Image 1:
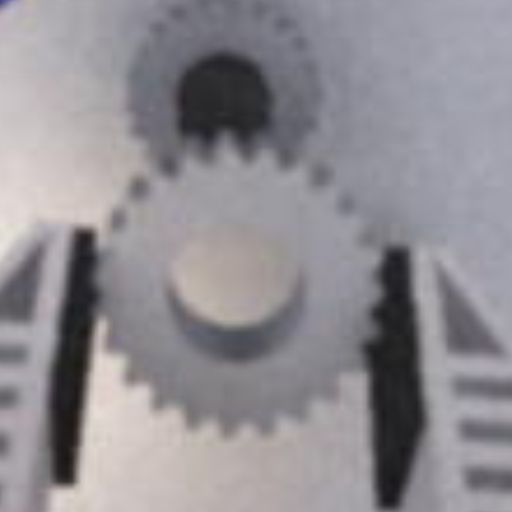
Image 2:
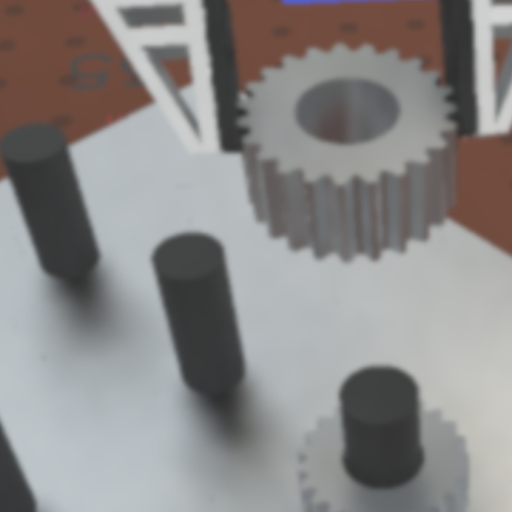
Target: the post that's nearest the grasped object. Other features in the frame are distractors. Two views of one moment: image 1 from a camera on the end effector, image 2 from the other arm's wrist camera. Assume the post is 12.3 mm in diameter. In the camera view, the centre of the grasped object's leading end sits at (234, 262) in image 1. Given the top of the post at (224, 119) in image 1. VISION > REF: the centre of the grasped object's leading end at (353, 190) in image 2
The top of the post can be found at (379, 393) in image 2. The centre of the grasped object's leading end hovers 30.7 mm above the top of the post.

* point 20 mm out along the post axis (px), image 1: (226, 153)
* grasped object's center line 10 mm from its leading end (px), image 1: (237, 286)
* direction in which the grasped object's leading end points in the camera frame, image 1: [0.02, -0.03, 1.00]
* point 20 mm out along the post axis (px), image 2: (373, 294)
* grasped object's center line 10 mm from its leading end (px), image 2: (348, 129)
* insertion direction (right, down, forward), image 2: [-0.01, 0.62, 0.78]
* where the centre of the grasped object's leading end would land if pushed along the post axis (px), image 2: (364, 351)
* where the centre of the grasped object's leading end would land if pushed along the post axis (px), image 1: (230, 191)
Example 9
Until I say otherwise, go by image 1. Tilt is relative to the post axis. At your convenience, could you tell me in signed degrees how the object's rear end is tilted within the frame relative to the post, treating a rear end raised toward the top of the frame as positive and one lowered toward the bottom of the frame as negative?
+4°
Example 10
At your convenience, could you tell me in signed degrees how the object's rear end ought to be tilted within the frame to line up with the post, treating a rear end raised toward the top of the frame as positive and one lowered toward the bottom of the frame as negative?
-4°
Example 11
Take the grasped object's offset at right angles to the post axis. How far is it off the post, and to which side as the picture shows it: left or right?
1 mm to the right
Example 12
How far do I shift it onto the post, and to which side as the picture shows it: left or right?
1 mm to the left
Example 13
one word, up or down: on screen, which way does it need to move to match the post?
up
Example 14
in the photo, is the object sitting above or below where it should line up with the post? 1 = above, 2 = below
2
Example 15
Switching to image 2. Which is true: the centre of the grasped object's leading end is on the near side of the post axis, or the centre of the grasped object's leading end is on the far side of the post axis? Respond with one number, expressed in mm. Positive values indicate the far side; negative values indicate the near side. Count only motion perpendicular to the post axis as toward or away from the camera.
9
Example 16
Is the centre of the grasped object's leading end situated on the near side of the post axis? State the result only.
no
